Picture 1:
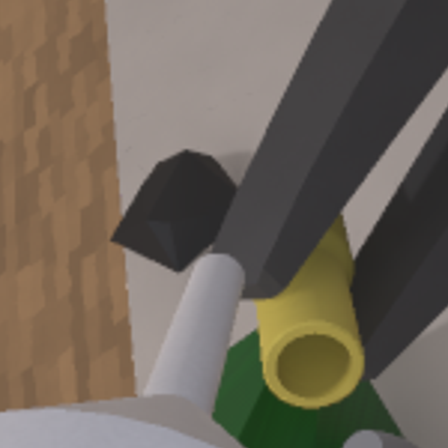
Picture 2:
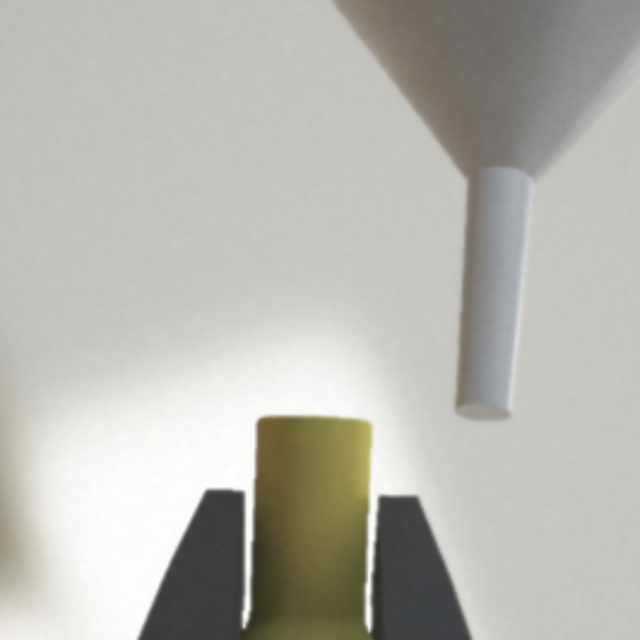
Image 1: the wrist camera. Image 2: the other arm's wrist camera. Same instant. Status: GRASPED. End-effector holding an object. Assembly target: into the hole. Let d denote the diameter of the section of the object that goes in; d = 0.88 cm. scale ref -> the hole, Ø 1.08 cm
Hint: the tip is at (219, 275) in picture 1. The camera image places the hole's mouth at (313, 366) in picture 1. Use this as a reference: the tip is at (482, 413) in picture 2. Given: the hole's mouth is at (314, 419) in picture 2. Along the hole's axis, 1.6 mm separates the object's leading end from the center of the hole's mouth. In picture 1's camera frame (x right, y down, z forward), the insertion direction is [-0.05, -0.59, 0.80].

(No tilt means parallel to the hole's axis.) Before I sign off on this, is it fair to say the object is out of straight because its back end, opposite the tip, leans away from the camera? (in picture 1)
Yes
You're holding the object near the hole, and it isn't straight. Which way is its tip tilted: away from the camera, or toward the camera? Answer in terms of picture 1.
toward
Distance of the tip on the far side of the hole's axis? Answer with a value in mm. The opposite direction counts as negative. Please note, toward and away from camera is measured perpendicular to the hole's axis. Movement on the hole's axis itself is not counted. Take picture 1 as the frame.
-17.2
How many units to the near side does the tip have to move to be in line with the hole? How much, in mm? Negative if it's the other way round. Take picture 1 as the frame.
-17.2
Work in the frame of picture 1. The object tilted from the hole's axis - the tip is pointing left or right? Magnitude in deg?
12.4 degrees right
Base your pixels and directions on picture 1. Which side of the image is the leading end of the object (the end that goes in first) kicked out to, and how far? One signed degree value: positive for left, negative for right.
-12.4°
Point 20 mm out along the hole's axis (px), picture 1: (327, 447)
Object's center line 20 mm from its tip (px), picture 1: (191, 362)
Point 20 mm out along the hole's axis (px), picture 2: (321, 259)
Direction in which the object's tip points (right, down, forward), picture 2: [-0.09, 0.96, -0.27]
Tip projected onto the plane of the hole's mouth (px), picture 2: (482, 425)
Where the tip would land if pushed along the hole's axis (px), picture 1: (218, 269)
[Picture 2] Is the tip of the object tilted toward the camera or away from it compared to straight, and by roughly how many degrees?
Toward the camera, 12.4°
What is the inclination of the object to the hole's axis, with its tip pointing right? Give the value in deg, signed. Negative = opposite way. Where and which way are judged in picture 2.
-3.6
